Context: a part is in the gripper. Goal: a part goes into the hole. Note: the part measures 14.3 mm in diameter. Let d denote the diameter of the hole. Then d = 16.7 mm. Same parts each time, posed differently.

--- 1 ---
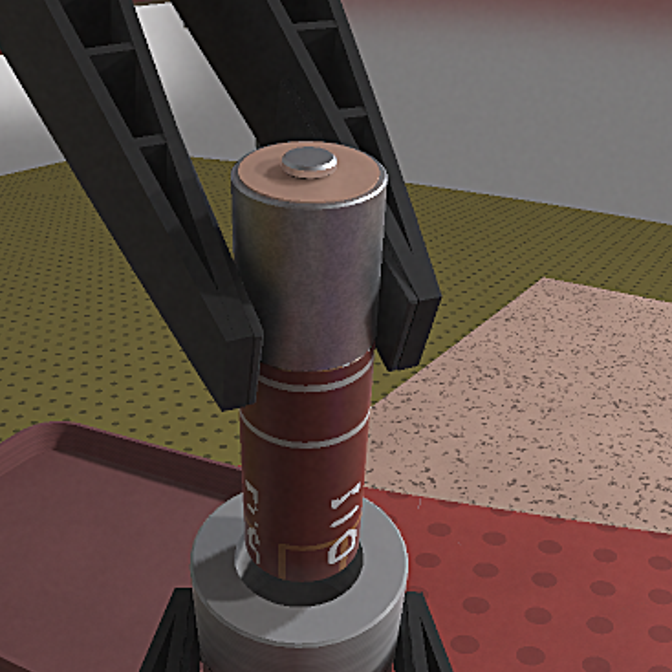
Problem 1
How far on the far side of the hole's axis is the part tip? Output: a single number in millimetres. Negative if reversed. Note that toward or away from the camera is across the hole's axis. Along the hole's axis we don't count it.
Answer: -0.8

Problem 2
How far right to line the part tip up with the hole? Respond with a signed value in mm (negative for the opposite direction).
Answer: -0.3

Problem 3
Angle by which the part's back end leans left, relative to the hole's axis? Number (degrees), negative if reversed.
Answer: 0

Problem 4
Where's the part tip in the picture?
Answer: (301,539)

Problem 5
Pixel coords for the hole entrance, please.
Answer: (299,556)

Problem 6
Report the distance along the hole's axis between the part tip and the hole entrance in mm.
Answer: 4.2 mm

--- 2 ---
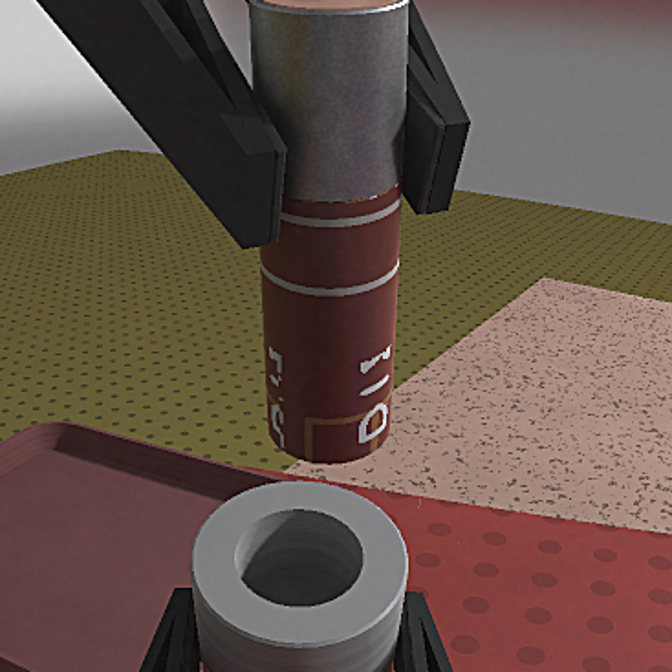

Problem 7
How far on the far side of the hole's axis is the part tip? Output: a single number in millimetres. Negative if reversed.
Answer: 3.6

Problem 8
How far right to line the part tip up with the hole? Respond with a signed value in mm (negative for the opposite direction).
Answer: -3.2

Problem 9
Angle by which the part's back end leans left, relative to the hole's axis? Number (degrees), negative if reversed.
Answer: 2

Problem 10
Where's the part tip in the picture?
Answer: (329,425)

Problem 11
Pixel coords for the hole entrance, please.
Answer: (299,556)

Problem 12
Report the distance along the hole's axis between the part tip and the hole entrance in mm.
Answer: 19.5 mm

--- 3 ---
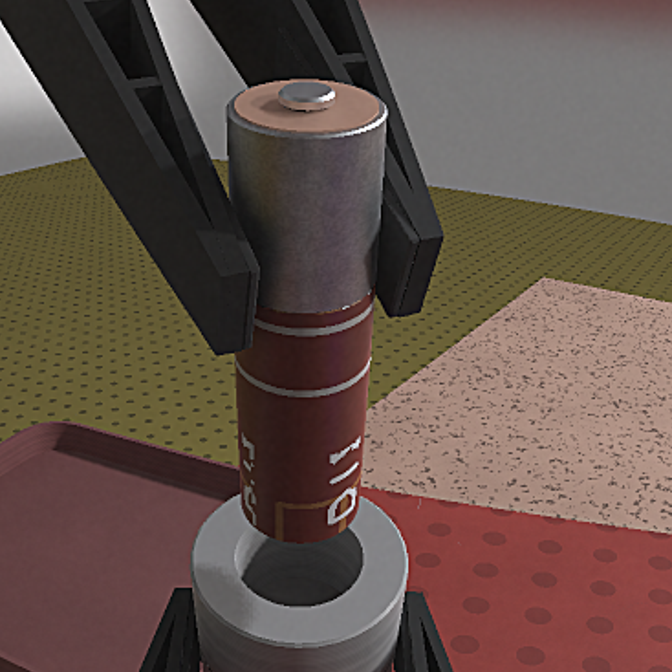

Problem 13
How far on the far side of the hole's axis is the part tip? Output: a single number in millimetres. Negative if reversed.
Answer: 0.0

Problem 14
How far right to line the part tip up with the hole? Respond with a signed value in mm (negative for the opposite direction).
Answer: 0.0

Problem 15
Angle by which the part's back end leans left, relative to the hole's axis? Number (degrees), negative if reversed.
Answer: 0

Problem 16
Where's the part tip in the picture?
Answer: (300,501)

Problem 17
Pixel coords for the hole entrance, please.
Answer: (299,556)

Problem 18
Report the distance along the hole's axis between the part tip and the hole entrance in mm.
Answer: 10.3 mm

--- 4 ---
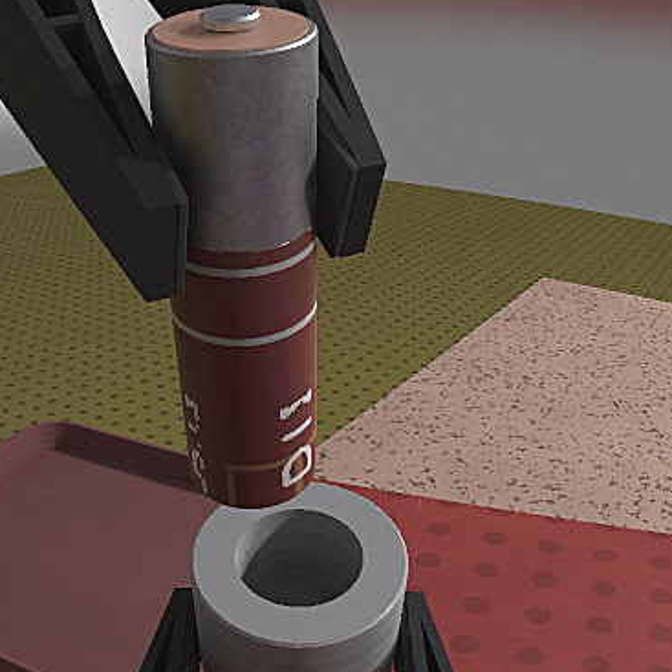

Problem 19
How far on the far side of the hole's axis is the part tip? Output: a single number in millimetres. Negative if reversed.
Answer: -1.9

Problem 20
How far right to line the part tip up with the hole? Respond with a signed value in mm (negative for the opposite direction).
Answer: 5.4

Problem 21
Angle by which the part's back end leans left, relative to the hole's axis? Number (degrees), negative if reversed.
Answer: 1

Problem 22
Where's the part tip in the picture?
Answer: (253,465)

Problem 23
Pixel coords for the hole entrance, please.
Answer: (299,556)

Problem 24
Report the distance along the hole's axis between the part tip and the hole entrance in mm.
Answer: 18.2 mm

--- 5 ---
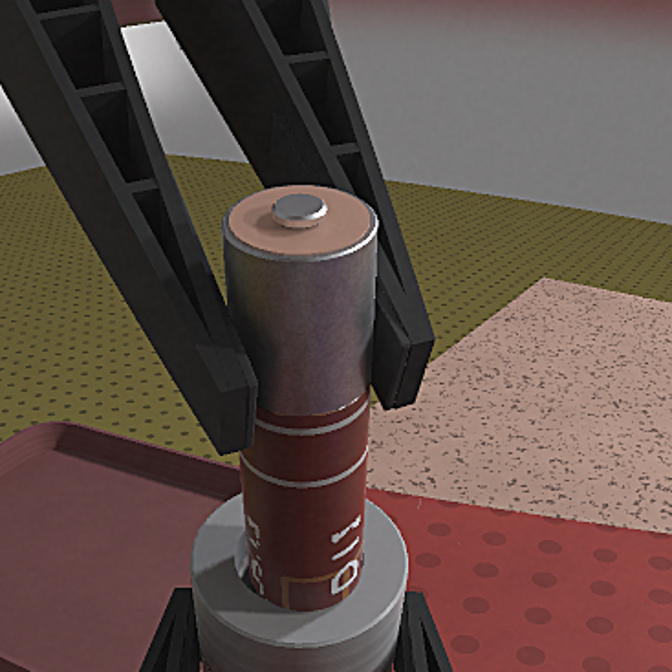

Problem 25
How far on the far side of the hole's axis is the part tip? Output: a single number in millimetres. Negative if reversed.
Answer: -2.3

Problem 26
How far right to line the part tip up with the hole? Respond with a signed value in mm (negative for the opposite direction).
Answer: -0.8

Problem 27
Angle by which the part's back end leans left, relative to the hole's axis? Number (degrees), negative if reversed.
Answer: 1

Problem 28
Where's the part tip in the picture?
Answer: (305,568)

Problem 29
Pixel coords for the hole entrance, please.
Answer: (299,556)

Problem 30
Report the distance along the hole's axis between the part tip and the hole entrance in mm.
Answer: 0.3 mm

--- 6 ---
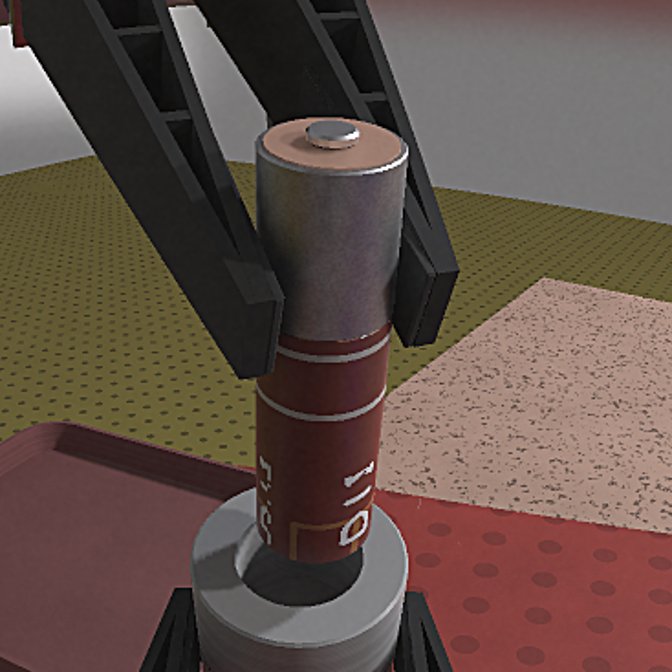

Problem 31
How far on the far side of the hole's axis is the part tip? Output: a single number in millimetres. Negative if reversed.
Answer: 0.7

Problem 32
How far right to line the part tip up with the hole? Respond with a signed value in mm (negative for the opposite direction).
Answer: -1.7

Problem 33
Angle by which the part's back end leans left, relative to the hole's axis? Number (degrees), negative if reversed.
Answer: -1

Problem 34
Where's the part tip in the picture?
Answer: (313,522)

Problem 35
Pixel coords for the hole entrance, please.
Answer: (299,556)

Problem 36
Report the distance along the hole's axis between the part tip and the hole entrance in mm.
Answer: 5.8 mm

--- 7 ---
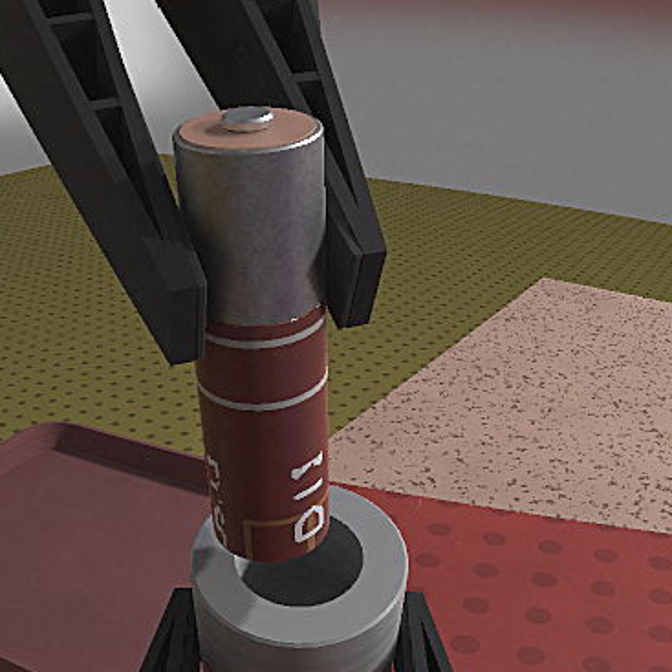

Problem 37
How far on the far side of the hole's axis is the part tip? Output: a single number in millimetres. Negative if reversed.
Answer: -0.4

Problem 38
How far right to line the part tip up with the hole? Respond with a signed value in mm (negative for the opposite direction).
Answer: 3.5

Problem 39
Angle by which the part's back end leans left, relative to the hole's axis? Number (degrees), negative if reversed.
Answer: 2

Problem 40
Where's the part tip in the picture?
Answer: (271,523)

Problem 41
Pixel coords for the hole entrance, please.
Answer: (299,556)

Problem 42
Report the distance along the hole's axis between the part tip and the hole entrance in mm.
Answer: 6.7 mm

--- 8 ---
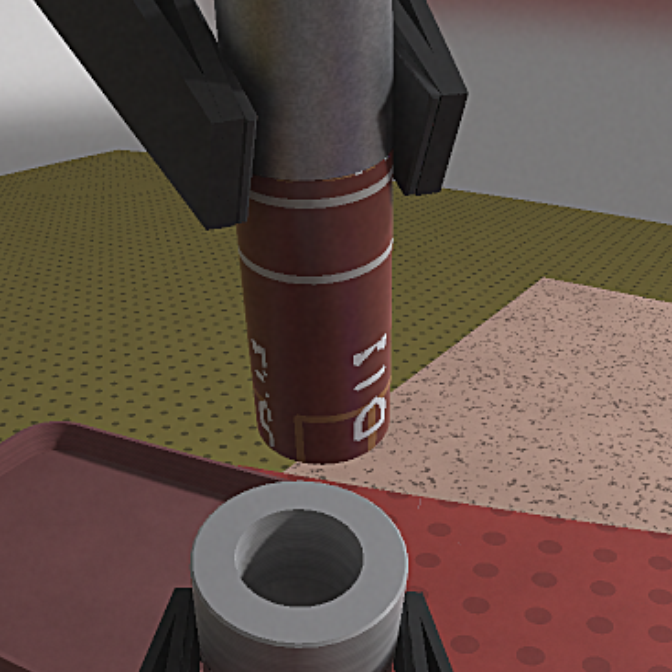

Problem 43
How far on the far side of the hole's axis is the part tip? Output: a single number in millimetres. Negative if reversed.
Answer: -2.4

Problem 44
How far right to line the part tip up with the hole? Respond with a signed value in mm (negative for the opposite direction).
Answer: -2.4

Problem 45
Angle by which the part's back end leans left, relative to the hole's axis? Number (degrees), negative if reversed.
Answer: 4

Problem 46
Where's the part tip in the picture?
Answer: (323,420)

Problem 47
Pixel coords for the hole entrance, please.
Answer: (299,556)

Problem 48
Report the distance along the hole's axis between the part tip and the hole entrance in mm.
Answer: 25.6 mm
